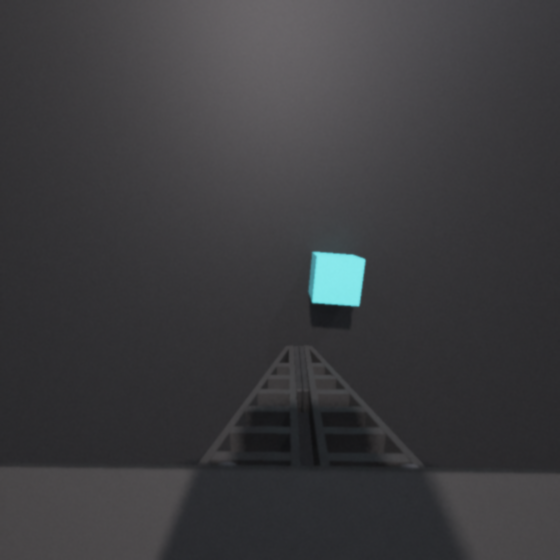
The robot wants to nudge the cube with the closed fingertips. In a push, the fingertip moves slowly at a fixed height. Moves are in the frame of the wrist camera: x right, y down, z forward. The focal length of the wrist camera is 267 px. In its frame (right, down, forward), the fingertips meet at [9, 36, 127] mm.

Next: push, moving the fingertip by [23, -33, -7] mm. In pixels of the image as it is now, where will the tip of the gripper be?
[350, 285]

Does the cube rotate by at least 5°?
Yes.
